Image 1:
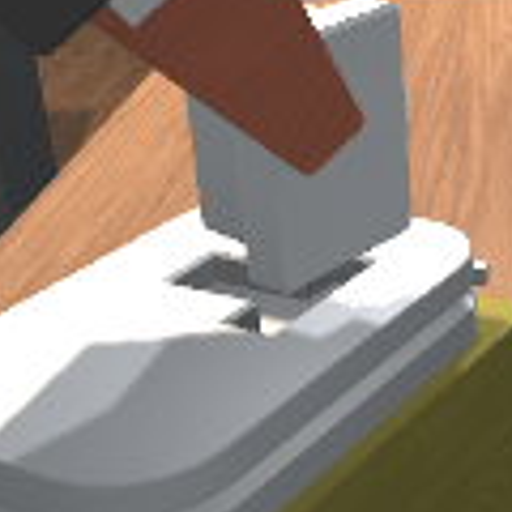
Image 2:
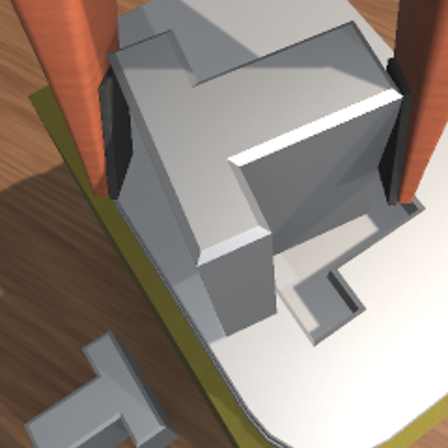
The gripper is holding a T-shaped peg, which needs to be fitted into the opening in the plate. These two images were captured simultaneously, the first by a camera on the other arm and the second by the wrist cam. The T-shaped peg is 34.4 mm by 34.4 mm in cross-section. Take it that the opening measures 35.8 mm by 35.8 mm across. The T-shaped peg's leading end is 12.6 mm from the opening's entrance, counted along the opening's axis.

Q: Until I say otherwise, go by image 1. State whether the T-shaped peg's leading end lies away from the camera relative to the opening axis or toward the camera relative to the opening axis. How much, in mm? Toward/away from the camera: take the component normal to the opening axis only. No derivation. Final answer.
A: toward, 11.9 mm

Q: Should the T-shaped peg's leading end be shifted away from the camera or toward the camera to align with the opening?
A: away

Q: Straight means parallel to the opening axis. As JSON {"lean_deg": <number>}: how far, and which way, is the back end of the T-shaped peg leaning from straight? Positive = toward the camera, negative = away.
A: {"lean_deg": 3}

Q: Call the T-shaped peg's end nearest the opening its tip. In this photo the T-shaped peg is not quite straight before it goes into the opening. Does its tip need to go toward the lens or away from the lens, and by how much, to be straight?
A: Toward the lens, 3°

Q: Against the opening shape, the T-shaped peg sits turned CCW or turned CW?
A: CW

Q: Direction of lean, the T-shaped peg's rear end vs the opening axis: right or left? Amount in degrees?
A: right, 1°
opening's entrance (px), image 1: (255, 279)
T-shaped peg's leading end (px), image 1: (288, 241)
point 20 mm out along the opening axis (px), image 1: (243, 189)
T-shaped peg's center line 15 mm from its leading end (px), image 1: (281, 170)
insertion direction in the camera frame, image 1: [0.08, 0.92, 0.37]
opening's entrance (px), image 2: (333, 222)
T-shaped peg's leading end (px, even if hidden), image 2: (272, 219)
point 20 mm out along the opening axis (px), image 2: (345, 185)
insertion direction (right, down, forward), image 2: [-0.03, 0.45, 0.89]
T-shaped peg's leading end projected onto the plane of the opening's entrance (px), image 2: (270, 240)
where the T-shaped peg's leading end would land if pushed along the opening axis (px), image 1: (295, 298)
